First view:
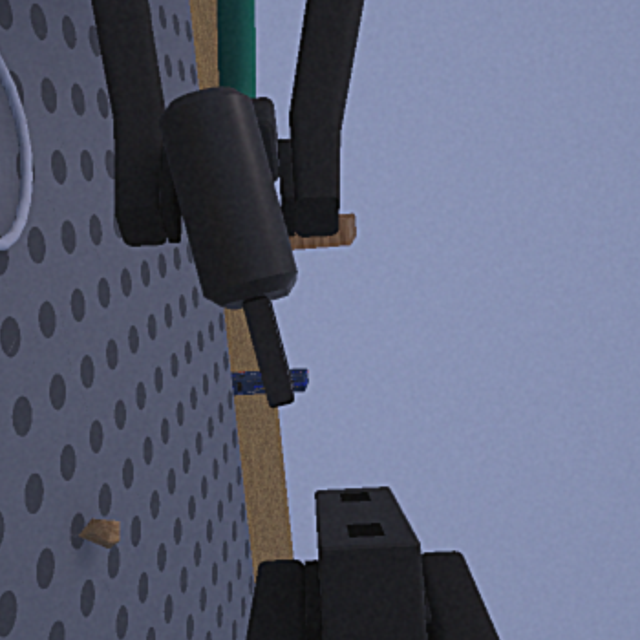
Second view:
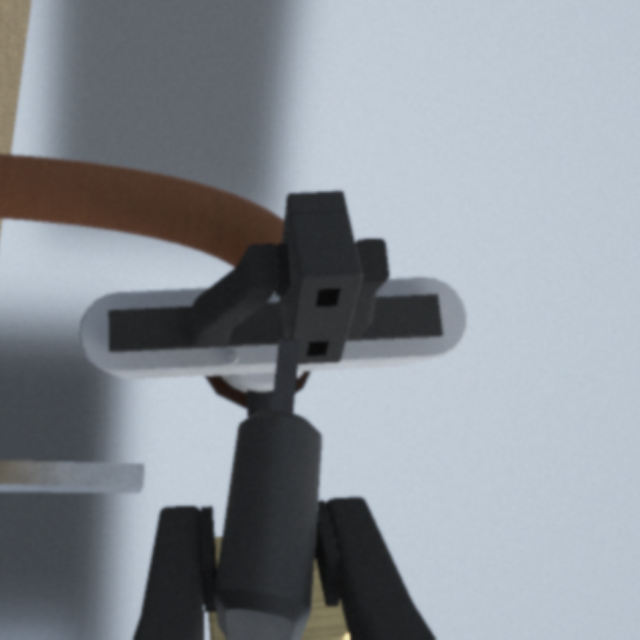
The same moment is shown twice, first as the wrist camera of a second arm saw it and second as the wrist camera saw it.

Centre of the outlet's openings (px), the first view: (359, 512)
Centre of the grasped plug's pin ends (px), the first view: (283, 397)
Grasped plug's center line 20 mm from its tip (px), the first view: (252, 281)
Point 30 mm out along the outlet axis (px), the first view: (347, 315)
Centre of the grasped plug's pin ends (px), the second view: (286, 373)
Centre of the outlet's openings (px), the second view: (322, 324)
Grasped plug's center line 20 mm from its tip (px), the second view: (276, 467)
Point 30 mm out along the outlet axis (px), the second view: (344, 449)
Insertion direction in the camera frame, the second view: [-0.03, -0.79, 0.62]
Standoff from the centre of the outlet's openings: 17 mm
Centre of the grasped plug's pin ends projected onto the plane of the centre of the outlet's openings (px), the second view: (277, 303)
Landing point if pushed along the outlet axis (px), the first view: (289, 502)
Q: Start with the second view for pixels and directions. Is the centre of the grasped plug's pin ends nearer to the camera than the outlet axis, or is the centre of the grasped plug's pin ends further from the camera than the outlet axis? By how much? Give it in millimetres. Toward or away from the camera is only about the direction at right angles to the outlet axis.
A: 11 mm nearer
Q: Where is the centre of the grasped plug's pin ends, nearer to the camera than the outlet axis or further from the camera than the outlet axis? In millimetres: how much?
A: 11 mm nearer
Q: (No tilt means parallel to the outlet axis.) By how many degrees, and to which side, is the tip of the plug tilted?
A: 12° to the right
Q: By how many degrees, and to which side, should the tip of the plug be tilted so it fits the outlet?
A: 12° to the left
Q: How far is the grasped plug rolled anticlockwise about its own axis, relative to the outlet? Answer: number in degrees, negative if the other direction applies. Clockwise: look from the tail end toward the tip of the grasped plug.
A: 1
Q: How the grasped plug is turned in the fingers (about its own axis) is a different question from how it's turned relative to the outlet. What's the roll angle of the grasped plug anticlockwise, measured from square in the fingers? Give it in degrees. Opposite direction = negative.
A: 0
